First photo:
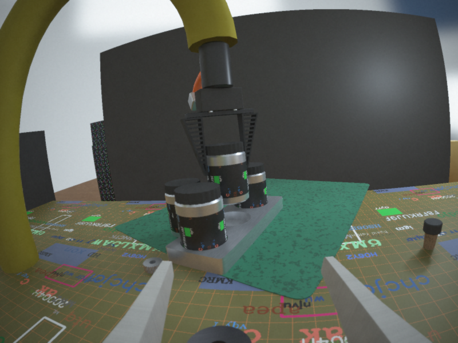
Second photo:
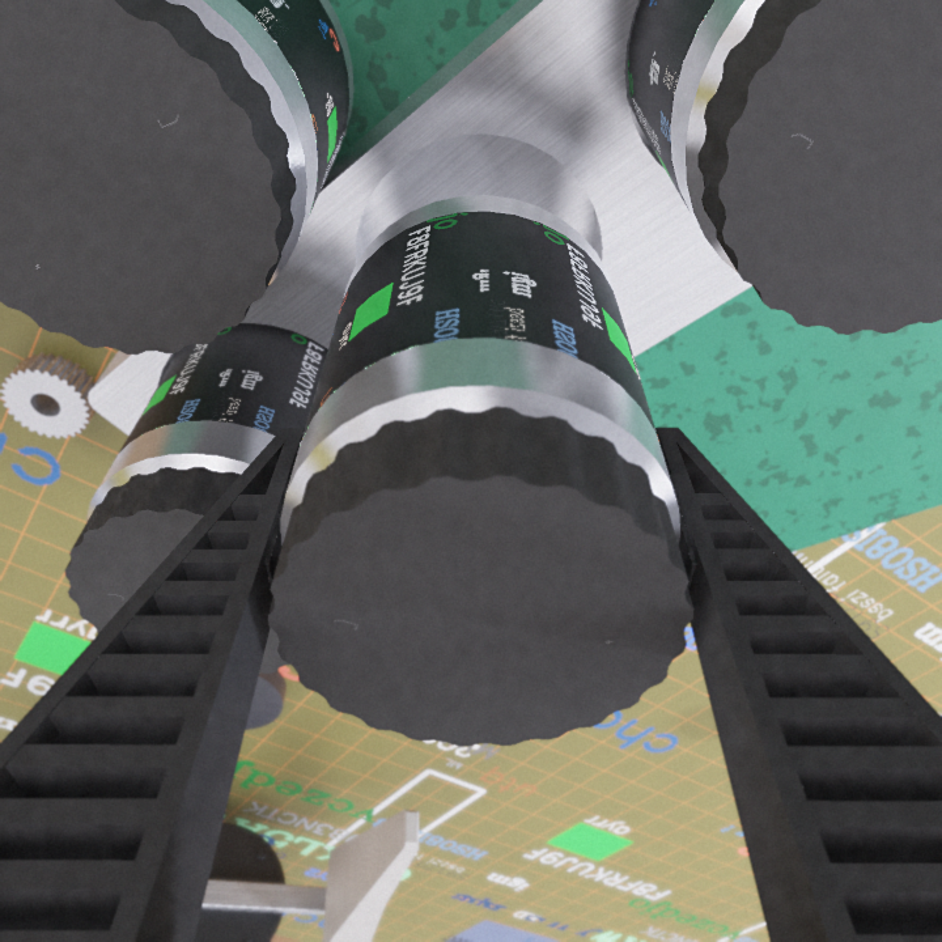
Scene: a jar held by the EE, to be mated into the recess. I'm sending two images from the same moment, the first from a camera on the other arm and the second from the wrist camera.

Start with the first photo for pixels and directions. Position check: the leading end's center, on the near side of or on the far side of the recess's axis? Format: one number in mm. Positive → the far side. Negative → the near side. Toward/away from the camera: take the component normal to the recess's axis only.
-0.5
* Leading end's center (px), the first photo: (229, 199)
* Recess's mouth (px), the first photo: (231, 218)
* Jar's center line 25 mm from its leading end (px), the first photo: (227, 181)
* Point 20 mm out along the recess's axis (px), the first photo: (230, 204)
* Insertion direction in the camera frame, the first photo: [0.10, 0.98, 0.17]
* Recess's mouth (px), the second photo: (479, 263)
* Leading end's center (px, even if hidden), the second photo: (479, 326)
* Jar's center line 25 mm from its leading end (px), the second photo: (479, 398)
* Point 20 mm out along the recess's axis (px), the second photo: (479, 305)
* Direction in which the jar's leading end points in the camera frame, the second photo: [0.01, -0.64, 0.77]
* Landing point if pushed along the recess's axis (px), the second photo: (478, 265)
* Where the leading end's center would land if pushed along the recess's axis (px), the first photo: (231, 218)
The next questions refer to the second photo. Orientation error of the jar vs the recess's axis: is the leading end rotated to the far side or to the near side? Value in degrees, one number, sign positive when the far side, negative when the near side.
0
